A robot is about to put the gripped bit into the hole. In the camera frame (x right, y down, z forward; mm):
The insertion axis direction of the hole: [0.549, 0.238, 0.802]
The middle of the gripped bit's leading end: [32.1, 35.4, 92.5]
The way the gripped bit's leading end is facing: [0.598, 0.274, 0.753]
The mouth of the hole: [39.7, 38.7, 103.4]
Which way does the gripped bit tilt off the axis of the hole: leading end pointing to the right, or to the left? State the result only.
Right

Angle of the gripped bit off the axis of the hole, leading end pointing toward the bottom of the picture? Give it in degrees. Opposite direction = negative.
3

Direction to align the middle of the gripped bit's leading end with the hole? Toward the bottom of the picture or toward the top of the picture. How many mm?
0.1 mm down
